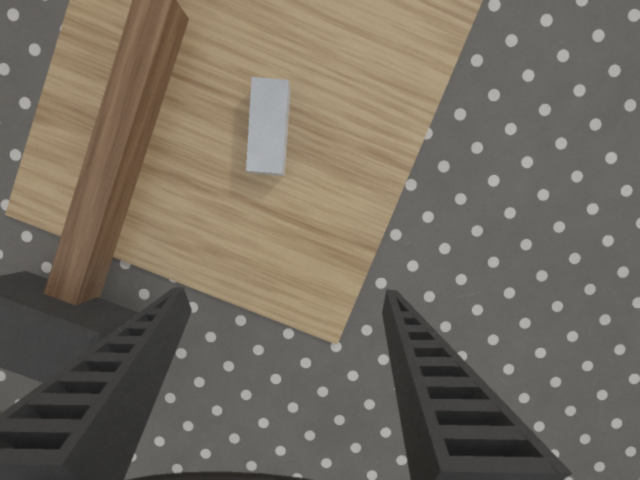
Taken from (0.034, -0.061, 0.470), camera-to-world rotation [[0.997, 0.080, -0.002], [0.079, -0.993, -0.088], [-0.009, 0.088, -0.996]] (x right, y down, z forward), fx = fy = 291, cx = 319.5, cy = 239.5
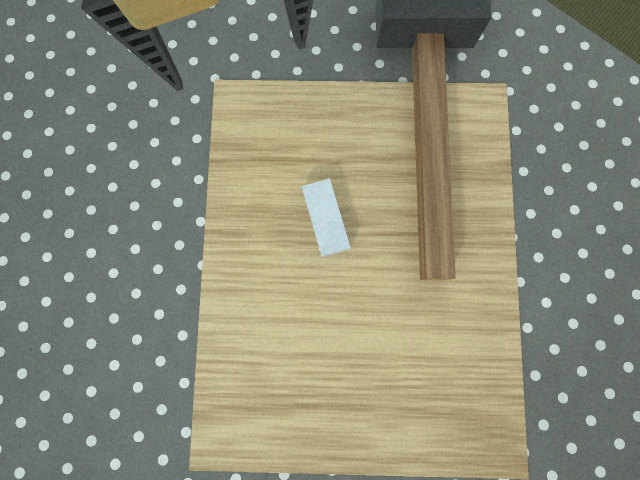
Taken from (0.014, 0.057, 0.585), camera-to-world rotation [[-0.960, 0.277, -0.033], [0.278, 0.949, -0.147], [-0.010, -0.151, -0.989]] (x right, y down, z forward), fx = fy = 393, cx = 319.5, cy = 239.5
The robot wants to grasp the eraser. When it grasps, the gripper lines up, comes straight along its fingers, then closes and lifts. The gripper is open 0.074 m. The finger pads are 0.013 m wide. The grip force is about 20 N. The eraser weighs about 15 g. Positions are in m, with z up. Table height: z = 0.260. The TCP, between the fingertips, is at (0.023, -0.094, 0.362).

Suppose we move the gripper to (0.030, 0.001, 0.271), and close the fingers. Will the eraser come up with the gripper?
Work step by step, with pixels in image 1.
Open fingertips: (268, 119) and (379, 120)
Their height above the table: 0.011 m
Way in: a finger hits the eraser at (263, 131).
Answer: No

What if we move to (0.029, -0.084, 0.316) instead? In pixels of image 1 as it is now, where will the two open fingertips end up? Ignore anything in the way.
(239, 255) and (378, 256)

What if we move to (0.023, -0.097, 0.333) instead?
(216, 286) and (370, 287)

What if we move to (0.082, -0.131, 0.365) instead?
(336, 407) and (532, 410)
